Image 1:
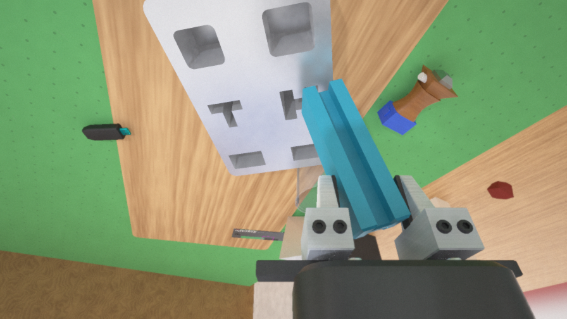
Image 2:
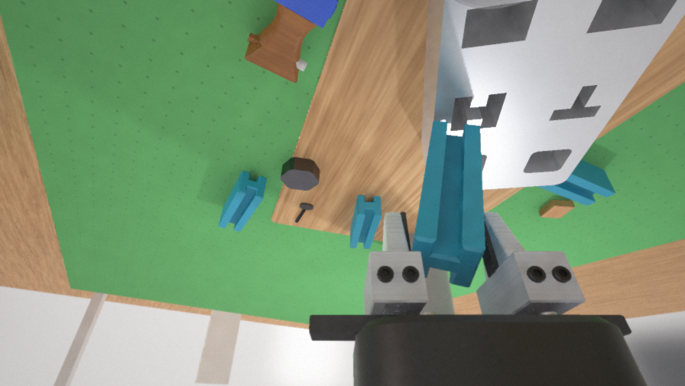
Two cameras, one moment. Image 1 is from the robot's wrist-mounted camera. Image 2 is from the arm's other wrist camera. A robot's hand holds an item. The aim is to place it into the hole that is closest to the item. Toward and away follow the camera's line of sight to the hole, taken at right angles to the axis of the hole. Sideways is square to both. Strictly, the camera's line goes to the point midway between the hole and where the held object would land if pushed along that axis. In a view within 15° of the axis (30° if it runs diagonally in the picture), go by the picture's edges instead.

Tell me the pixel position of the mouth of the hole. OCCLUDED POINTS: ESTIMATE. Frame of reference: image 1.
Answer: (300, 103)
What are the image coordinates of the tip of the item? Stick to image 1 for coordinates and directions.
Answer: (319, 95)
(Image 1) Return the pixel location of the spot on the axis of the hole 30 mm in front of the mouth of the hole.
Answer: (304, 135)
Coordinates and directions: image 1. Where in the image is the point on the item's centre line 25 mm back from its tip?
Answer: (334, 128)
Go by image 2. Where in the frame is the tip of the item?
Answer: (452, 140)
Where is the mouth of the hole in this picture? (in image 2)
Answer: (476, 113)
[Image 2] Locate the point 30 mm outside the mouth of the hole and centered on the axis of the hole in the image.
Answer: (488, 158)
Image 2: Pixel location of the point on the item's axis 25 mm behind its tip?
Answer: (450, 168)
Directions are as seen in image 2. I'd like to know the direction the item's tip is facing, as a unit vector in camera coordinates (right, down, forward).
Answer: [0.28, -0.65, 0.71]
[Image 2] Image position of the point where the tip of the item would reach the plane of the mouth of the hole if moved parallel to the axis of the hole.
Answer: (449, 129)
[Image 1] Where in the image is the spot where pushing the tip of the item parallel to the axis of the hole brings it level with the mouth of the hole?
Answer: (318, 87)
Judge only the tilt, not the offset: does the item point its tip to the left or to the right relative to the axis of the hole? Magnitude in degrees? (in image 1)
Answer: 11° left
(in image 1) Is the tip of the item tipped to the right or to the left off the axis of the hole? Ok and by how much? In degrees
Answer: 11° left
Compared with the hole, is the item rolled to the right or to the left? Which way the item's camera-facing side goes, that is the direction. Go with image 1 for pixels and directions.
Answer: right
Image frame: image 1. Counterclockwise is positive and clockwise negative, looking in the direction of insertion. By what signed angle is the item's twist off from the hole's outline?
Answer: -5°
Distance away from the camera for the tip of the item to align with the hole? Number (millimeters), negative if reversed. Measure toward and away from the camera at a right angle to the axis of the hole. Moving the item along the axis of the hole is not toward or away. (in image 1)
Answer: 10.3
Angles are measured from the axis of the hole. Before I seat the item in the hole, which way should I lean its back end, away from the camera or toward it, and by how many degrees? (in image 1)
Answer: Toward the camera, by 17 degrees.
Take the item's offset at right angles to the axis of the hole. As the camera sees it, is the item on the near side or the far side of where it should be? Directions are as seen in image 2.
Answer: the far side
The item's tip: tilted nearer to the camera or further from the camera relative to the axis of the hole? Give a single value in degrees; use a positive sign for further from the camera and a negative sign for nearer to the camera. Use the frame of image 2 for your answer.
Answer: 19
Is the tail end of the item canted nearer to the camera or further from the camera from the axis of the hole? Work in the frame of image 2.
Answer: nearer
